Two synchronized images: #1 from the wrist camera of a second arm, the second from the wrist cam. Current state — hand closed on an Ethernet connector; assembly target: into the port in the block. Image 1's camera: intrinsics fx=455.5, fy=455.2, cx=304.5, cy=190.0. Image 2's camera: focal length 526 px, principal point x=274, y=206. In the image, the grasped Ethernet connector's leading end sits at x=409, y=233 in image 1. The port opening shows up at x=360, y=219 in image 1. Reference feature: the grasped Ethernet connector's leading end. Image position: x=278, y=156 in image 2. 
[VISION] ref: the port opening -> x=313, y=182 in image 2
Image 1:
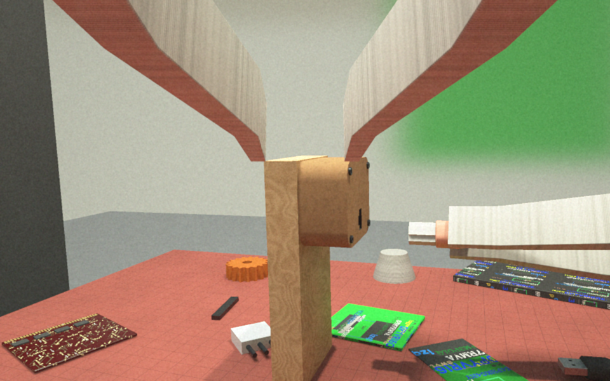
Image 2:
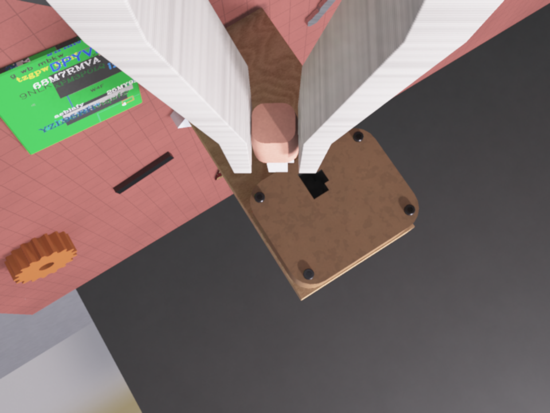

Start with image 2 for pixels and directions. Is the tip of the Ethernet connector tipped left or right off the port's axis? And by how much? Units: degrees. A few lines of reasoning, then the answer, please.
Tip at x=278, y=156
30 mm back along its center line: x=274, y=126
If it were straight, that would be at x=276, y=125
The difference has a component of 2.4 px left
At about 3.36 px/mm, that's 2.4 / 3.36 = 0.7 mm
Its rear end leans asin(0.7 / 30) = 1° that way, so its tip points right
=> 1° right

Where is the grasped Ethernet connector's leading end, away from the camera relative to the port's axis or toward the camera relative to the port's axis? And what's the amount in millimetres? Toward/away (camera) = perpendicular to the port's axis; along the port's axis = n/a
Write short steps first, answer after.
Image 2: tip at x=278, y=156, port at x=313, y=182
Image 1: tip at x=409, y=233, port at x=360, y=219
Let g be the gap along the axis, d the offset away from image 2's camera, and s the offset to the right in image 2
s ≈ -13.7 mm
In image 2 it looks 6.8 mm out along the axis: 0.26 g + 0.96 d + 0.12 s = 6.8
In image 1 it looks 28.4 mm out along the axis: 0.98 g - 0.09 d - 0.19 s = 28.4
Solving: g = 26.5 mm, d = 1.6 mm
=> 1.6 mm away

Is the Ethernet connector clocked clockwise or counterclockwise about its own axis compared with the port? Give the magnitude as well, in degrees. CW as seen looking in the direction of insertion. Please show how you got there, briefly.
Across its tip, its midline runs from x=265, y=156 to x=290, y=156
Matched to the port, that would run from x=267, y=162 to x=288, y=149
So it's rolled about 32° clockwise
=> 32° clockwise
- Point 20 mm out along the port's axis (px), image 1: x=395, y=220
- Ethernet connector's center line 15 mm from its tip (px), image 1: x=435, y=234
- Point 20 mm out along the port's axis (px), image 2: x=315, y=168
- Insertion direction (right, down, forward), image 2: [0.02, 0.21, 0.98]
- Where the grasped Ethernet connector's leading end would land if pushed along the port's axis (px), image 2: x=279, y=176
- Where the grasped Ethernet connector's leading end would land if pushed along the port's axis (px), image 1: x=364, y=231
